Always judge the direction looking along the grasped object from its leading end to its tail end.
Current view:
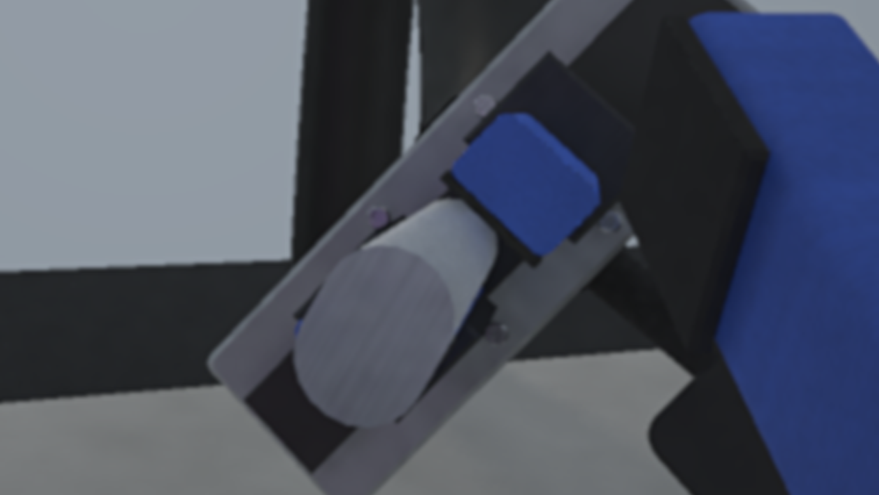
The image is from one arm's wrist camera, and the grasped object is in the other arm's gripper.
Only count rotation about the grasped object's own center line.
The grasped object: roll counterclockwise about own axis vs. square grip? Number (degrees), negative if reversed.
14
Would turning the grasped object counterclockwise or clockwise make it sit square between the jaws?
clockwise
